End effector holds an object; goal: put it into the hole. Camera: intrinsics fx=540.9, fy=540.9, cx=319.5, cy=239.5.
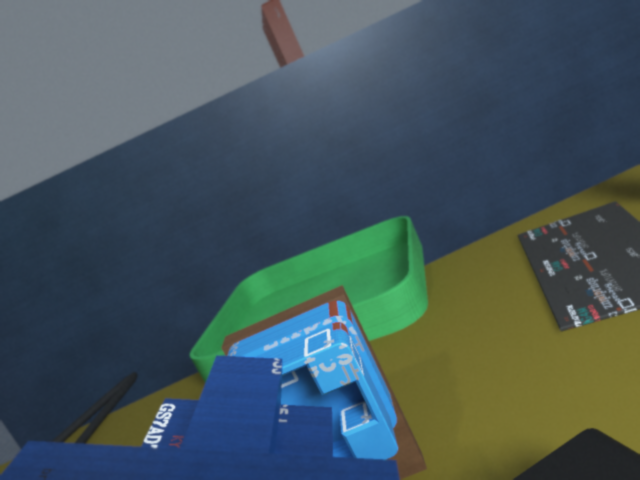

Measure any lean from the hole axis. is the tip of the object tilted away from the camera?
no

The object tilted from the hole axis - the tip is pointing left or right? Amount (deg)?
Right, 1°

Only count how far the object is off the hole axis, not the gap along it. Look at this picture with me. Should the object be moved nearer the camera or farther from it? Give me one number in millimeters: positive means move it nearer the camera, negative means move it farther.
-24 mm

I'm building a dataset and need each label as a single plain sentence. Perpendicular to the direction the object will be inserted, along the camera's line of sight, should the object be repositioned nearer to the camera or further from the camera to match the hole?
It should be repositioned further from the camera.

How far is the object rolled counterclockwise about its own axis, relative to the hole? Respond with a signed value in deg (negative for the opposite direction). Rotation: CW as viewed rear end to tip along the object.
-28

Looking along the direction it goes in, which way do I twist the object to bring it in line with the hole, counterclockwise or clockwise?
Twist it 28° counterclockwise.
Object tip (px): (248, 430)
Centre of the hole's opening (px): (310, 425)
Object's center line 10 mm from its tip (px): (241, 461)
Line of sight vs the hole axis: 33°
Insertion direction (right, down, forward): [-0.02, -0.25, 0.97]
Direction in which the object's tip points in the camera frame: [0.01, -0.29, 0.96]
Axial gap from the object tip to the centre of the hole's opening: 40 mm
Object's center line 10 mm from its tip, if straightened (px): (242, 459)
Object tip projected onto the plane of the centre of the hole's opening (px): (263, 349)
